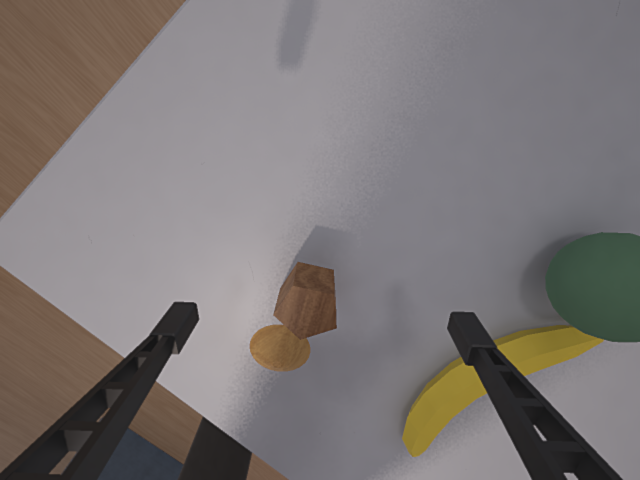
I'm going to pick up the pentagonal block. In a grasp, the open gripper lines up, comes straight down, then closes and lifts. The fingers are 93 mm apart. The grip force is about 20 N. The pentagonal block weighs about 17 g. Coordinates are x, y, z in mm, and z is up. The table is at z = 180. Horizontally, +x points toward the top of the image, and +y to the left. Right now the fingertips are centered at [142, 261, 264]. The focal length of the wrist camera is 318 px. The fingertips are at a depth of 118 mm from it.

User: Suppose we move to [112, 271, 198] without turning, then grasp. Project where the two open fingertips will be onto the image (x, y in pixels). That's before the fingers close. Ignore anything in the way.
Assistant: [230, 285] and [384, 290]

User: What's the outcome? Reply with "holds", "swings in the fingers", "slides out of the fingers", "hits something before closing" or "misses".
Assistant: holds
